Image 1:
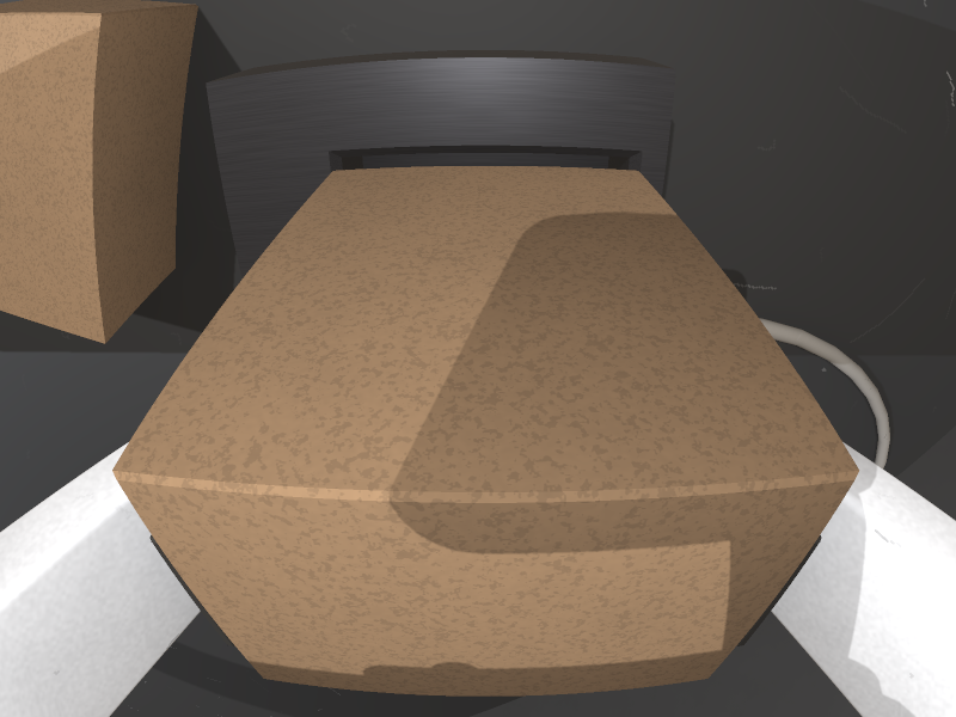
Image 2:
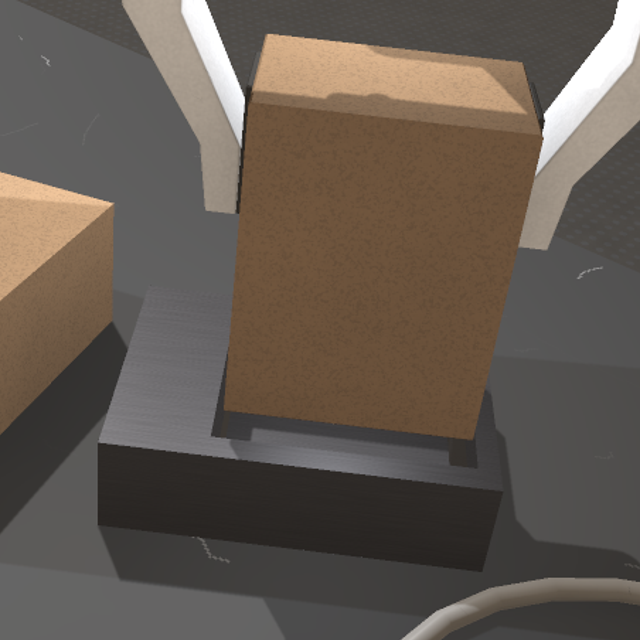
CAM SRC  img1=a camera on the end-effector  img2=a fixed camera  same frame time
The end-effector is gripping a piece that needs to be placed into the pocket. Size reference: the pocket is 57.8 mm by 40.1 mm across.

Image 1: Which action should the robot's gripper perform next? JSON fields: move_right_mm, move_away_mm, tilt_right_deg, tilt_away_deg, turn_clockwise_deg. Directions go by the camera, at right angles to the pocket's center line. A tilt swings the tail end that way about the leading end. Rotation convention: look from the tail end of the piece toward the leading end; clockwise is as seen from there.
{"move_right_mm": -0.1, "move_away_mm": -0.1, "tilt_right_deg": 0, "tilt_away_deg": 0, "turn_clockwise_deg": 0}
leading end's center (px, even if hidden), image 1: (485, 261)
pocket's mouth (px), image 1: (485, 248)
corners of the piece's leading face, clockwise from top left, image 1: (336, 172), (635, 172), (612, 341), (358, 341)
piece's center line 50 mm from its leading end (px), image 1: (485, 439)
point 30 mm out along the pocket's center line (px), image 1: (485, 325)
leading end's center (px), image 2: (349, 376)
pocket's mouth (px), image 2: (346, 395)
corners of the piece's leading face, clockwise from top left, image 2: (242, 319), (461, 345), (470, 440), (225, 410)
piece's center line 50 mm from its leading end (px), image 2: (378, 192)
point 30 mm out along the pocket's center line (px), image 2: (362, 291)
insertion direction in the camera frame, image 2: [-0.09, 0.83, 0.56]
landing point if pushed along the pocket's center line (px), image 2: (347, 395)
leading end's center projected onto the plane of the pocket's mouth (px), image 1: (485, 248)
